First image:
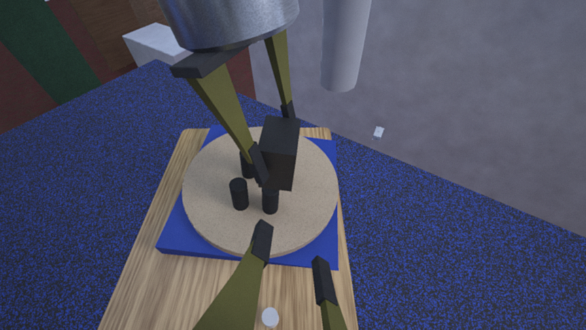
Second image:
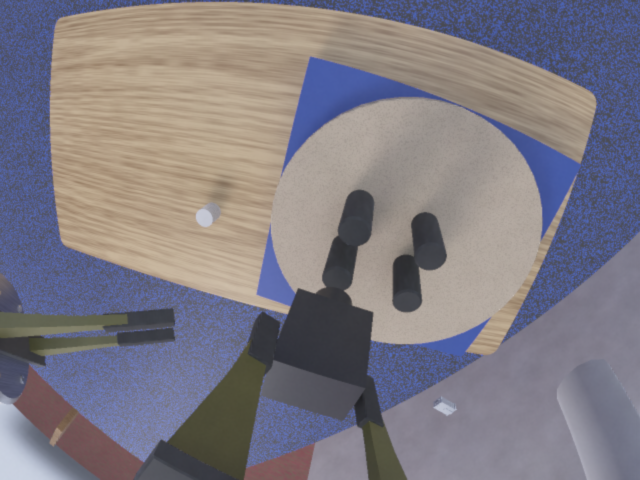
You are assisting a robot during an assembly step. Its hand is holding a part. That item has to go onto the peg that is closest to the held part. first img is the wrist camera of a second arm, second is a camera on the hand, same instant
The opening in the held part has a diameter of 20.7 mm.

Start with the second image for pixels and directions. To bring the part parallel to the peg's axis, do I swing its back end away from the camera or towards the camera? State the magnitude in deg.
0 degrees

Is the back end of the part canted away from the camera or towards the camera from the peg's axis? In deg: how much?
0 degrees

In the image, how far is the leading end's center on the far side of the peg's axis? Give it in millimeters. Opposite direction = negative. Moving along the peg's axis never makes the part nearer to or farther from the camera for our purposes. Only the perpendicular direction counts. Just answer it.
+6.7

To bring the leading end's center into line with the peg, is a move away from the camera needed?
No
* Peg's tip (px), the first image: [270, 188]
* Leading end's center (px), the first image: [277, 180]
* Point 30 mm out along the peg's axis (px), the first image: [271, 170]
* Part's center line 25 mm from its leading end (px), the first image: [278, 165]
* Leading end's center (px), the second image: [332, 302]
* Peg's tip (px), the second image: [336, 280]
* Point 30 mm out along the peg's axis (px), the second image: [329, 312]
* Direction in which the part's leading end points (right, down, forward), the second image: [0.19, -0.49, 0.85]
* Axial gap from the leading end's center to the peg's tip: 13.3 mm
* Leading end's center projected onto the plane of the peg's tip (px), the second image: [335, 289]
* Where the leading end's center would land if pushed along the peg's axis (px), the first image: [277, 187]
